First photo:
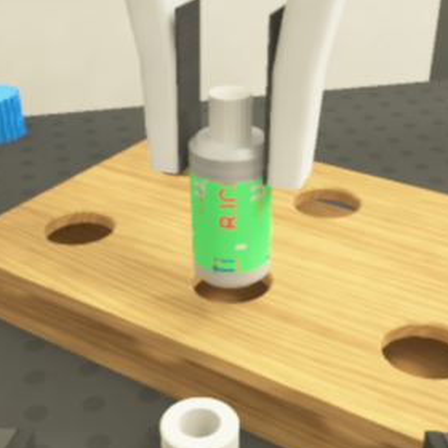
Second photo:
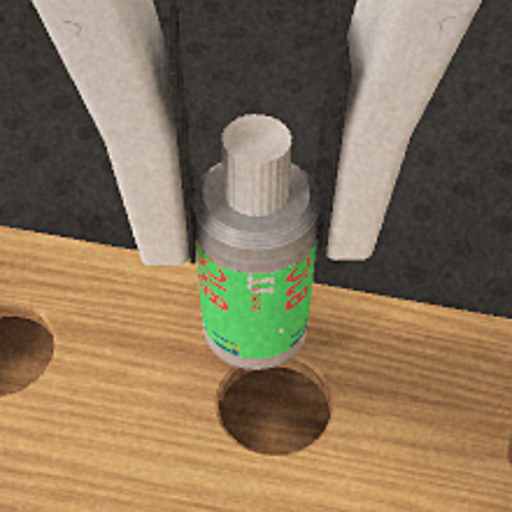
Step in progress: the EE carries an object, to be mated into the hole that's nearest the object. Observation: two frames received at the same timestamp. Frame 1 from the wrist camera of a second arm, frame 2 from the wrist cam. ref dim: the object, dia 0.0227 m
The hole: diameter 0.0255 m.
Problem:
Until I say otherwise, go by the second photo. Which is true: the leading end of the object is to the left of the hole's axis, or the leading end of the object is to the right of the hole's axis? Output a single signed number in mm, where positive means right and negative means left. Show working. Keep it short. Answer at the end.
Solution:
Lower end at (255, 330), hole at (275, 402)
Gap along the axis ≈ 11.2 mm
Pushed straight in, it lands at (255, 358)
Its miss has a component of 21.5 px left
Scale that way ≈ 4.39 px/mm
Offset = 21.5 / 4.39 = 4.9 mm
So: -4.9
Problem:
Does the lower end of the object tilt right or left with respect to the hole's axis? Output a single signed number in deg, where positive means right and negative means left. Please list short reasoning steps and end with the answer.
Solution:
Lower end at (255, 330)
50 mm back along its center line: (256, 157)
If it were straight, that would be at (256, 157)
The difference has a component of 0.0 px left
At about 6.03 px/mm, that's 0.0 / 6.03 = 0.0 mm
Its top leans asin(0.0 / 50) = 0° that way
So: 0
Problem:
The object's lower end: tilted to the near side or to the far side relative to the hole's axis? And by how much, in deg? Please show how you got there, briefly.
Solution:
Lower end at (255, 330)
50 mm back along its center line: (256, 157)
If it were straight, that would be at (256, 157)
The difference has a component of 0.0 px to the near side
At about 4.3 px/mm, that's 0.0 / 4.3 = 0.0 mm
Its top leans asin(0.0 / 50) = 0° that way
So: 0 deg
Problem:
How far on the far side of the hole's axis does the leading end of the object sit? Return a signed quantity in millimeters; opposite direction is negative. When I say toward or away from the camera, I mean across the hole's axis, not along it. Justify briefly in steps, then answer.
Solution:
The second photo: lower end at (255, 330), hole at (275, 402)
The first photo: lower end at (231, 270), hole at (231, 279)
Let g be the gap along the axis, d the offset away from the second photo's camera, and s the offset to the right in the second photo
s ≈ -4.9 mm
In the second photo it looks 15.4 mm out along the axis: 0.5 g + 0.87 d + 0.02 s = 15.4
In the first photo it looks 2.7 mm out along the axis: 0.84 g - 0.5 d + 0.21 s = 2.7
Solving: g = 11.2 mm, d = 11.4 mm
So: 11.4
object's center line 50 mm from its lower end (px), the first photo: (230, 107)
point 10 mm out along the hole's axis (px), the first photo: (230, 252)
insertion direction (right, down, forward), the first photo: [0.01, 0.83, 0.56]
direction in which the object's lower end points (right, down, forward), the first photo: [0.01, 0.83, 0.56]
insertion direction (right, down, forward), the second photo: [-0.03, 0.51, 0.86]
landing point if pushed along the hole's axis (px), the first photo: (231, 301)
